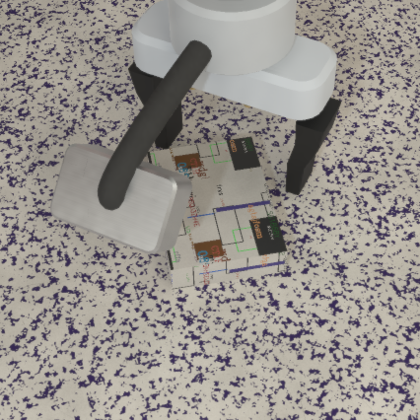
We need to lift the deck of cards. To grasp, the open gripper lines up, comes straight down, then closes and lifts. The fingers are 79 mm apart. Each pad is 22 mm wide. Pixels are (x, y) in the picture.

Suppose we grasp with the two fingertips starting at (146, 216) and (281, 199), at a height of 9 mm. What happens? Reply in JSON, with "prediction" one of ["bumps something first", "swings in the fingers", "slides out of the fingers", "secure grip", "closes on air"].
{"prediction": "secure grip"}
